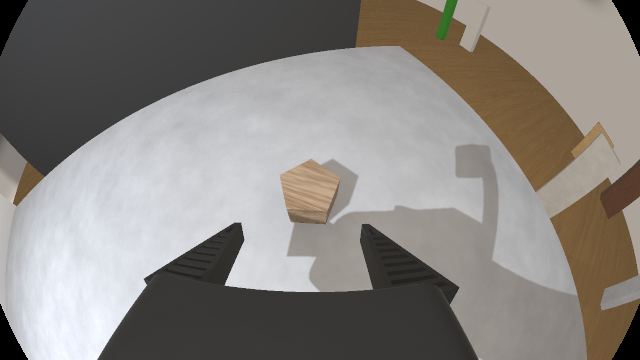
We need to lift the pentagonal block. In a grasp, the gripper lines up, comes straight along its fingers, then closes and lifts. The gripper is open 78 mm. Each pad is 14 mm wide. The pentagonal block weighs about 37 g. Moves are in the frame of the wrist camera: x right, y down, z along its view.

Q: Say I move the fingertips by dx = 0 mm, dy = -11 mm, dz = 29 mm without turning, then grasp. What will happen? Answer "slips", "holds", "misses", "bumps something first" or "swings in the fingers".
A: misses

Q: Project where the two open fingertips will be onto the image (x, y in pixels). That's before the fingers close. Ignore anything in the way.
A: [254, 209] and [353, 210]

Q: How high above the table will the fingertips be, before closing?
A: 39 mm

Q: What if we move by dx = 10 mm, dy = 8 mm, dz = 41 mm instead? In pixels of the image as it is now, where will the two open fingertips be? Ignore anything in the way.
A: [271, 230] and [363, 229]

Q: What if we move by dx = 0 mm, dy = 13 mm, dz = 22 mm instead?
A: [253, 240] and [354, 241]
